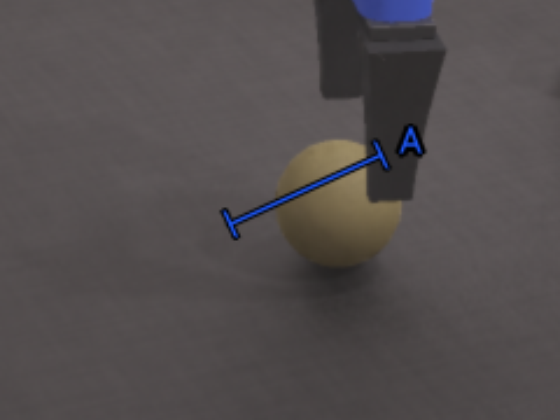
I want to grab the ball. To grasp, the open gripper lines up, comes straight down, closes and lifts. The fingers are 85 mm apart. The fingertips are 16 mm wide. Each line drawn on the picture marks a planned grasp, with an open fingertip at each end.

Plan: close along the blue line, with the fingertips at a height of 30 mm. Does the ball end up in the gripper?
Yes
